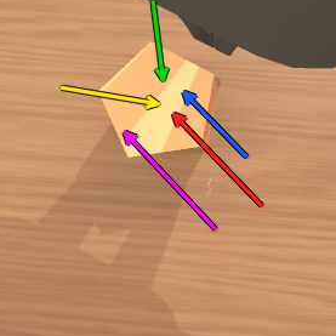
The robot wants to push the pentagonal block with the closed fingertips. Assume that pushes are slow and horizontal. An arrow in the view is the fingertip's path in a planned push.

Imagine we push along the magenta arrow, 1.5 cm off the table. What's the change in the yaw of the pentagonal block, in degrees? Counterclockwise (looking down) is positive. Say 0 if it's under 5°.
-39
